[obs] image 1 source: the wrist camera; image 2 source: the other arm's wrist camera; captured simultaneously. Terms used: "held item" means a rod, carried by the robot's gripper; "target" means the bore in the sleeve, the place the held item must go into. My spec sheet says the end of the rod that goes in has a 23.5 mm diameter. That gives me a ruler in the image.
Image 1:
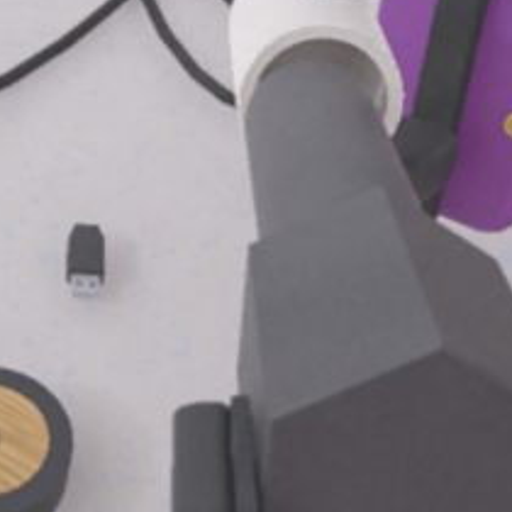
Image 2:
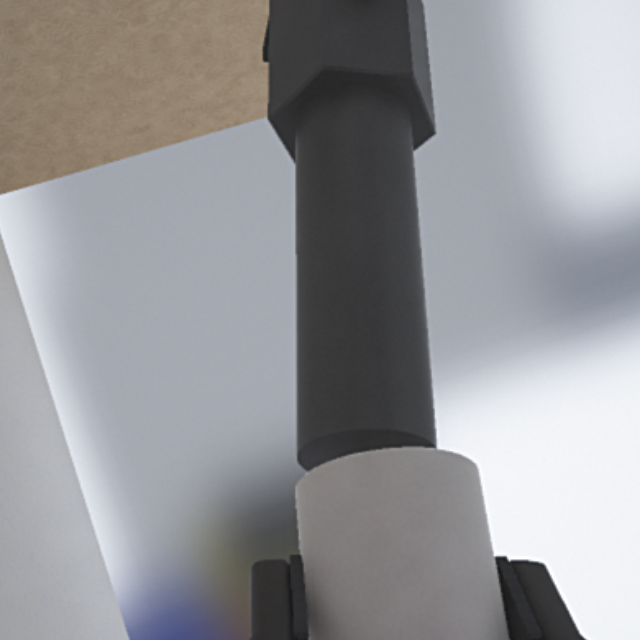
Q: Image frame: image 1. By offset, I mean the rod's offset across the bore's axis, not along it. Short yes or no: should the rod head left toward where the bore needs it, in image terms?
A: No
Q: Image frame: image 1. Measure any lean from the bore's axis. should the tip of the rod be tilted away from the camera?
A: no
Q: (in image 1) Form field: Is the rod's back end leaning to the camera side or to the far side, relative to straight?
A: The back end leans 4° to the camera side.
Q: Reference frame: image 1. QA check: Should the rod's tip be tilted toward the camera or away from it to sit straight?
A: The tip should be tilted 4° toward the camera.
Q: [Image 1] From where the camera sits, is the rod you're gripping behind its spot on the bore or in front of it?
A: Behind
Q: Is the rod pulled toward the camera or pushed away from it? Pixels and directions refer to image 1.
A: pushed
